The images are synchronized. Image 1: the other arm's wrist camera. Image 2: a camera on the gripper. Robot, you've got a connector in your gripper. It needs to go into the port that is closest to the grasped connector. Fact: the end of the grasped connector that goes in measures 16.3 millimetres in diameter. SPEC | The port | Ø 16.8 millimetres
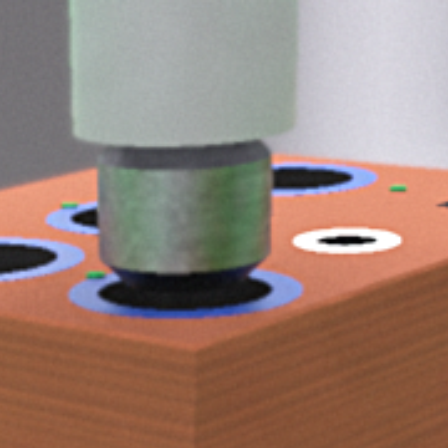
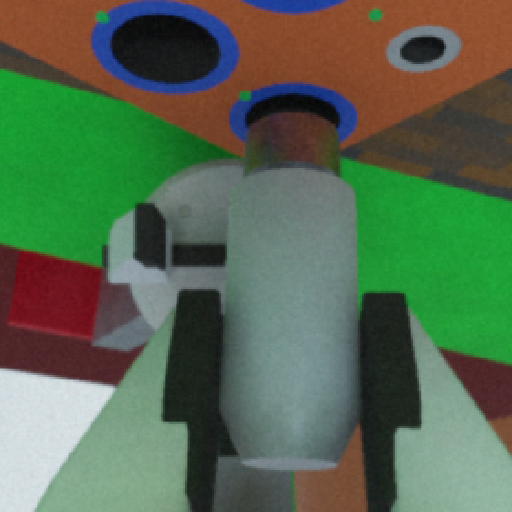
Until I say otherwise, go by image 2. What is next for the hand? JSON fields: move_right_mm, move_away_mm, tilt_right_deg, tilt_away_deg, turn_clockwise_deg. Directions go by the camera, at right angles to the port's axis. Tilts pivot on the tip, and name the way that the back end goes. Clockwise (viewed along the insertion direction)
{"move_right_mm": 0.0, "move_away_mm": 0.0, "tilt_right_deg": 0, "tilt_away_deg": 0, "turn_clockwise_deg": 0}
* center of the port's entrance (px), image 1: (184, 291)
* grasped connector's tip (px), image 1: (184, 278)
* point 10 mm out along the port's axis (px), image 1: (185, 184)
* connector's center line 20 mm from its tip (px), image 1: (184, 60)
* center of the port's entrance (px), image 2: (292, 121)
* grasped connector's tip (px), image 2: (292, 127)
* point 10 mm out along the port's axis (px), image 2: (292, 171)
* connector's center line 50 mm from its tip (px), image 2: (290, 423)
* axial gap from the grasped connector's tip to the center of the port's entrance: 1.2 mm
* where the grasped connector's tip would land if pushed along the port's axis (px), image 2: (292, 121)
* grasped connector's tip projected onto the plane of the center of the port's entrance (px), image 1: (184, 291)
